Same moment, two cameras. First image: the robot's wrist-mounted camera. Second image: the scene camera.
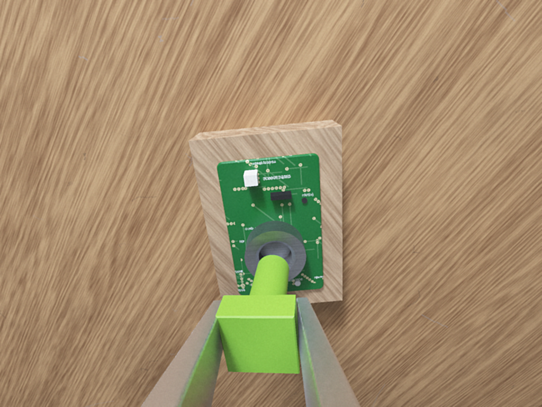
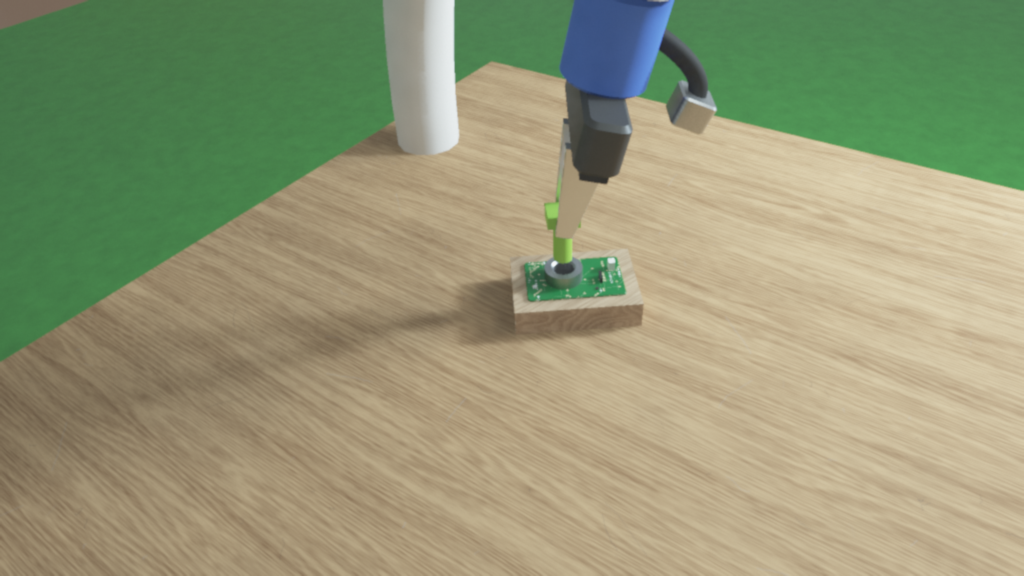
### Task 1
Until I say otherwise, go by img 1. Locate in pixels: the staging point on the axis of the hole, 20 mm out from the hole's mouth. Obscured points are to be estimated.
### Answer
[276, 281]
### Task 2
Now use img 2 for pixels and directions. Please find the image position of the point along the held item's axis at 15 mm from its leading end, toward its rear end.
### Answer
[562, 243]
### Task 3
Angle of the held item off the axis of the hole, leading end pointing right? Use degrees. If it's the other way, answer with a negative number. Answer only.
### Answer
0
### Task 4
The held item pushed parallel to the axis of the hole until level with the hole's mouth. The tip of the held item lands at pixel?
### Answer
[562, 266]
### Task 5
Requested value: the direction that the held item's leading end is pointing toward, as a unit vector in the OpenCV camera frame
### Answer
[0.04, 0.83, 0.56]
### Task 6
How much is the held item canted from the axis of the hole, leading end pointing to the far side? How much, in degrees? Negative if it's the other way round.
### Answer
-7
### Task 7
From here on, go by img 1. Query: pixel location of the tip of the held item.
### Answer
[273, 268]
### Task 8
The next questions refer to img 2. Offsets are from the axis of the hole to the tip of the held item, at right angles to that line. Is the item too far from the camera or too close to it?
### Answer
Too far from the camera, by 1.2 mm.
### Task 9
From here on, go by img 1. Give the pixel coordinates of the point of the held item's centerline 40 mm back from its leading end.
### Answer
[261, 329]
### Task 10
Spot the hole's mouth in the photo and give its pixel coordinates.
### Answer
[275, 258]
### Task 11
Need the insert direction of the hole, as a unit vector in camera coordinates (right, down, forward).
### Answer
[-0.02, -0.39, 0.92]
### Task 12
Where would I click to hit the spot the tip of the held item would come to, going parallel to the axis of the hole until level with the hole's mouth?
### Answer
[273, 259]
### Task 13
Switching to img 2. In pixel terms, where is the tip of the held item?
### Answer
[562, 258]
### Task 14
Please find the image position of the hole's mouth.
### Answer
[563, 266]
